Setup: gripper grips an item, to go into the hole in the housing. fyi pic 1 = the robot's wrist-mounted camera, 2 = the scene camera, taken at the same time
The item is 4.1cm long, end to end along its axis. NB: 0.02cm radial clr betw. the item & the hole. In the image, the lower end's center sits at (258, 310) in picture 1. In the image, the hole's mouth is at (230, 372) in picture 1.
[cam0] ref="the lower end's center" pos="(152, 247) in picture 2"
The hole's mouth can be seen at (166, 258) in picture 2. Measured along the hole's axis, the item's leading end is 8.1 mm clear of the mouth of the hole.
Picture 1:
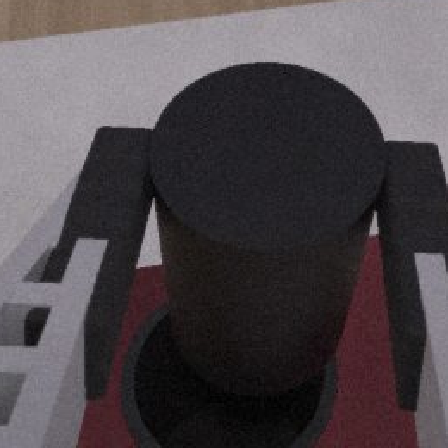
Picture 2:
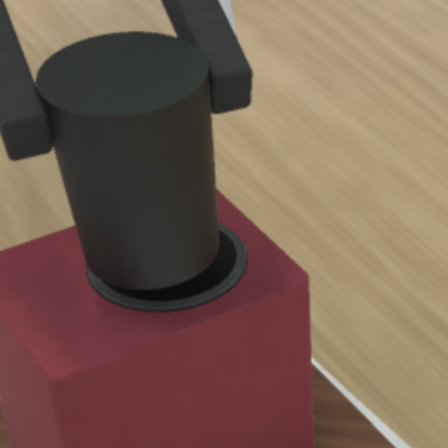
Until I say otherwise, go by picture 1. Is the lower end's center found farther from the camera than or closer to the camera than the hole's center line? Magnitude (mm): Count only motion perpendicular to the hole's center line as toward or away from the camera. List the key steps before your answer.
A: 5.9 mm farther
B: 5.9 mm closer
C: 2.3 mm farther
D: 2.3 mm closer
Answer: Picture 1: lower end at (258, 310), hole at (230, 372)
Picture 2: lower end at (152, 247), hole at (166, 258)
Let g be the gap along the axis, d the offset away from picture 1's camera, and s the offset to the right in picture 1
s ≈ 4.6 mm
In picture 1 it looks 8.8 mm out along the axis: 0.46 g + 0.89 d - 0.03 s = 8.8
In picture 2 it looks 2.5 mm out along the axis: 0.81 g - 0.56 d - 0.17 s = 2.5
Solving: g = 8.1 mm, d = 5.9 mm
So: A

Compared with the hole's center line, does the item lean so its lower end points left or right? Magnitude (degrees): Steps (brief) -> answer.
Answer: Lower end at (258, 310)
30 mm back along its center line: (265, 195)
If it were straight, that would be at (259, 196)
The difference has a component of 6.4 px right
At about 7.14 px/mm, that's 6.4 / 7.14 = 0.9 mm
Its rear end leans asin(0.9 / 30) = 2° that way, so its lower end points left
So: 2 deg left

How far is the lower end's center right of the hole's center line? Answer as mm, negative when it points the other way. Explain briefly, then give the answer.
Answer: Lower end at (258, 310), hole at (230, 372)
Gap along the axis ≈ 8.1 mm
Pushed straight in, it lands at (258, 336)
Its miss has a component of 28.6 px right
Scale that way ≈ 6.2 px/mm
Offset = 28.6 / 6.2 = 4.6 mm
So: 4.6
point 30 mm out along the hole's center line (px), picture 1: (227, 266)
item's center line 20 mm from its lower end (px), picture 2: (138, 165)
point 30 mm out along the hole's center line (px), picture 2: (151, 137)
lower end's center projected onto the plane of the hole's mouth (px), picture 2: (156, 278)

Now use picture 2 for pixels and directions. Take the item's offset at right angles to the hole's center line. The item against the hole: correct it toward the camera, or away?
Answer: away

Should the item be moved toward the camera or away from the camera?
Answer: away from the camera
